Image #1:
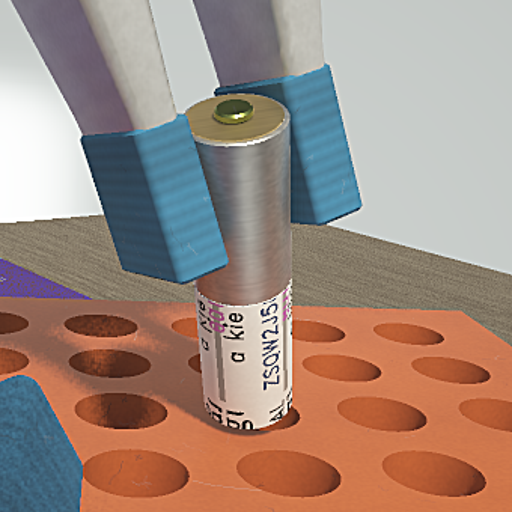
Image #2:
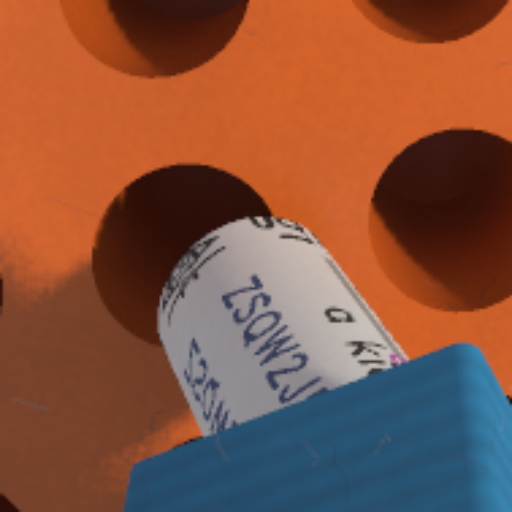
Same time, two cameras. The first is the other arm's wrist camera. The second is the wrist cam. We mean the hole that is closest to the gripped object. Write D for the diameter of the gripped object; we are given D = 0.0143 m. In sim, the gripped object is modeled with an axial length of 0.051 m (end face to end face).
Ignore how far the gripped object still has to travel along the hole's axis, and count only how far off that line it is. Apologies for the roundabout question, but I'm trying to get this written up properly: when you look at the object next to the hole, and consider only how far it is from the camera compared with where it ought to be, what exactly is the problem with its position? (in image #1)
It's too close to the camera

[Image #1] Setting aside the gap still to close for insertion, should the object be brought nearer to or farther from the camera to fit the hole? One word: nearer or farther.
farther

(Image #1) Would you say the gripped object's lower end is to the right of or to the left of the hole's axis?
Left

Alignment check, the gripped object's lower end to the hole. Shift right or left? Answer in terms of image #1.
Right

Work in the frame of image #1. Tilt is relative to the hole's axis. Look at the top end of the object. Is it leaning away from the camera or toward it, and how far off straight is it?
Toward the camera, 22 degrees

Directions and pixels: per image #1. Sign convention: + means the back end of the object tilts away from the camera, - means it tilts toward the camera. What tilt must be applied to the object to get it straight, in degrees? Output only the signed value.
+22

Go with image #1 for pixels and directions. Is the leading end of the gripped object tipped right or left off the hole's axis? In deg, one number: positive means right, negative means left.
6

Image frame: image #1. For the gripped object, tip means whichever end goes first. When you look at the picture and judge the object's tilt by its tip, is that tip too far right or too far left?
The tip is too far right.
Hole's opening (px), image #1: (254, 411)
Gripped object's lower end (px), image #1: (248, 399)
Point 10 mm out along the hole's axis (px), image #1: (260, 356)
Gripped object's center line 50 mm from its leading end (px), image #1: (234, 116)
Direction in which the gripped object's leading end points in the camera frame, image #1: [0.08, 0.75, 0.65]
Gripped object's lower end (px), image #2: (246, 299)
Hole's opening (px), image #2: (187, 257)
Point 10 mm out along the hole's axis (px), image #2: (173, 304)
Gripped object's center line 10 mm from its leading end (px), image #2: (288, 369)
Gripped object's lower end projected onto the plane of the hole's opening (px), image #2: (249, 279)
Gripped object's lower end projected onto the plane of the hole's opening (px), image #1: (245, 423)
